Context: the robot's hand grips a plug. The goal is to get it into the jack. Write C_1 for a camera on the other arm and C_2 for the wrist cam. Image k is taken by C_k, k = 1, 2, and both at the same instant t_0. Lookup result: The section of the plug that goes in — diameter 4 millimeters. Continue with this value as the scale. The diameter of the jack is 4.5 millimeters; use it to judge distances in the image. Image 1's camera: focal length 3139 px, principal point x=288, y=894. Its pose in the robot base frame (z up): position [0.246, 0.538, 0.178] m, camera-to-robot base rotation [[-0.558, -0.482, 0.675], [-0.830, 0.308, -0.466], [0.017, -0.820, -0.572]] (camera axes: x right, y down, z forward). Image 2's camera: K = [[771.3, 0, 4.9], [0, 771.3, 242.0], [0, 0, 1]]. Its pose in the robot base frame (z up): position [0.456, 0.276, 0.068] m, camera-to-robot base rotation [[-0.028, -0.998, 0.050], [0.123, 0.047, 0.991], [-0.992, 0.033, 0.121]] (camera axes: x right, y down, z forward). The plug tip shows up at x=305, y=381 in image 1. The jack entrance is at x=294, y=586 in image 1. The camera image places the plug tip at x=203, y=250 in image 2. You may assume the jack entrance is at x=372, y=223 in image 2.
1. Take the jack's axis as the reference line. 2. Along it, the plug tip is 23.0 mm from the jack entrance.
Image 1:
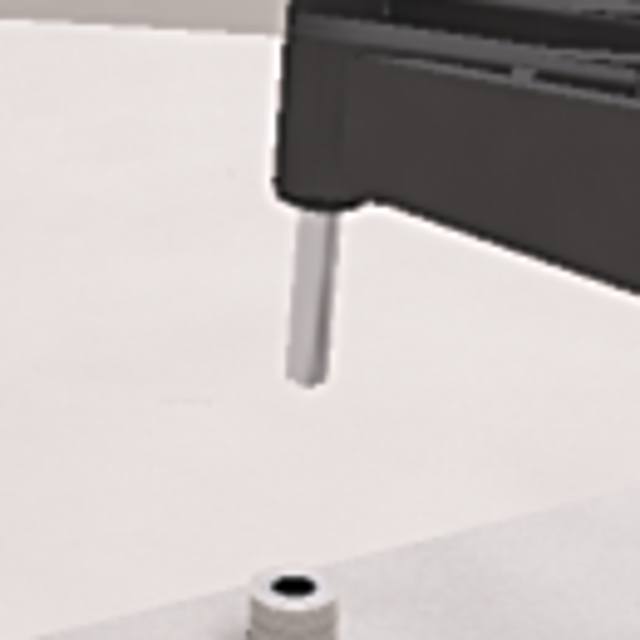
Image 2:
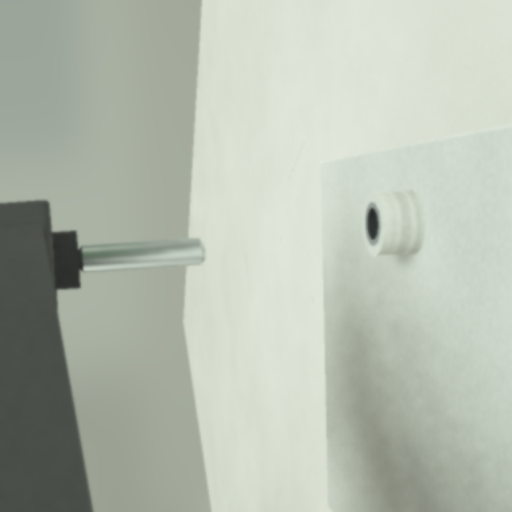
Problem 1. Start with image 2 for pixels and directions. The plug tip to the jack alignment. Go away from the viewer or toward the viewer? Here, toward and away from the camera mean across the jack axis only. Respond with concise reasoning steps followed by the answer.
Image 2: tip at x=203, y=250, jack at x=372, y=223
Image 1: tip at x=305, y=381, jack at x=294, y=586
Let g be the gap along the axis, d the offset away from image 2's camera, and s the offset downward in image 2
s ≈ 3.0 mm
In image 2 it looks 22.1 mm out along the axis: 0.95 g + 0.32 d = 22.1
In image 1 it looks 0.7 mm across the axis (right is positive): -0.85 d + 0.53 s = 0.7
Solving: g = 22.9 mm, d = 1.0 mm
Final answer: Toward
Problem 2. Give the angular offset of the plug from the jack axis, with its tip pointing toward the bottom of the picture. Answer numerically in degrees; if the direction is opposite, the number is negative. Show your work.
Tip at x=203, y=250
20 mm back along its center line: x=64, y=260
If it were straight, that would be at x=64, y=255
The difference has a component of 4.8 px toward the bottom of the picture
At about 6.81 px/mm, that's 4.8 / 6.81 = 0.7 mm
Its rear end leans asin(0.7 / 20) = 2° that way, so its tip points toward the top of the picture
Final answer: -2
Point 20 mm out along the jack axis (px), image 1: x=298, y=396
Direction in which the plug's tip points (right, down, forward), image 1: [-0.07, 0.81, 0.58]
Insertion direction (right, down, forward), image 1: [-0.02, 0.82, 0.57]
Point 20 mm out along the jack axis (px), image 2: x=225, y=229
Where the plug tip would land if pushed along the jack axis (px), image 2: x=370, y=245
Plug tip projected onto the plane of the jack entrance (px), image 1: x=301, y=603
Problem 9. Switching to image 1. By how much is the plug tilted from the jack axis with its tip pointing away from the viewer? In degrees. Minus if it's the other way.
0
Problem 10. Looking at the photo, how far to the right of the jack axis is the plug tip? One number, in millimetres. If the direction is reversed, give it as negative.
0.7
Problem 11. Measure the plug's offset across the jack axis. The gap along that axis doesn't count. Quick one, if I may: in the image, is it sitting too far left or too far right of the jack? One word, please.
right
